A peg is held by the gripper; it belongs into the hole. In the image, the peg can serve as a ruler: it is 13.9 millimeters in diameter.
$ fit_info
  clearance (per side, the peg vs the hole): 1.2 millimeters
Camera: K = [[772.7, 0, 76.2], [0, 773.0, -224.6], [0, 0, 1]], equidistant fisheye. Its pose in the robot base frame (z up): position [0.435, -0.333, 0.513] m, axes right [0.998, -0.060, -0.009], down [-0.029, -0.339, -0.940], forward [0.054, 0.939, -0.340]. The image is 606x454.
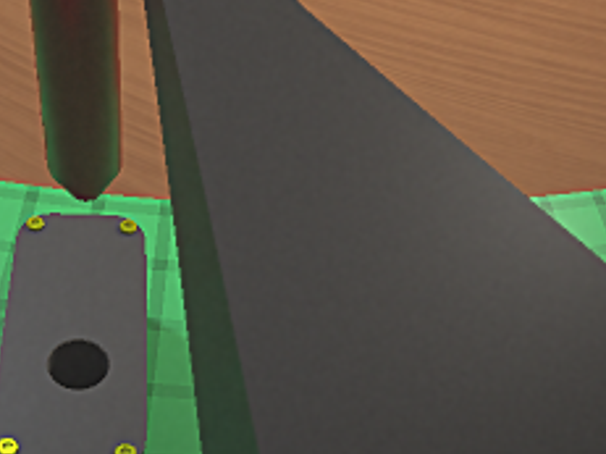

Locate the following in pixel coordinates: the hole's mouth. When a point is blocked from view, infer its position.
[78, 364]

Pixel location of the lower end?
[86, 189]

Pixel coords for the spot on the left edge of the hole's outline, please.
[48, 364]

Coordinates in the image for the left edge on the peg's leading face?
[70, 189]

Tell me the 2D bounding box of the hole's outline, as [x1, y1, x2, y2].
[48, 340, 108, 388]

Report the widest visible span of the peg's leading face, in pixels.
33

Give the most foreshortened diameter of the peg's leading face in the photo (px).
24

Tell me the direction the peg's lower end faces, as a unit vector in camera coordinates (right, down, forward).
[0.05, 0.94, 0.34]

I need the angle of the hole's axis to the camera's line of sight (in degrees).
26.5

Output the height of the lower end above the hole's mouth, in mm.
86.7

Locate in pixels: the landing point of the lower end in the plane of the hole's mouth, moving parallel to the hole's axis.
[86, 378]

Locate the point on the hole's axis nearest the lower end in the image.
[74, 172]

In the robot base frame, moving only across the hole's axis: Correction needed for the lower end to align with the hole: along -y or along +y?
+y

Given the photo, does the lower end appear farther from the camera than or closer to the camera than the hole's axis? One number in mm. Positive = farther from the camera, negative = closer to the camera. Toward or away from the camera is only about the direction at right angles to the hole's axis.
-4.6

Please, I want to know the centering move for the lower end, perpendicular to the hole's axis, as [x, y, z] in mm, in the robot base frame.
[-2.0, 4.7, 0.0]

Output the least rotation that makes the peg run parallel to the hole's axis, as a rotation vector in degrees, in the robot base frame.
[0, 2, 0]
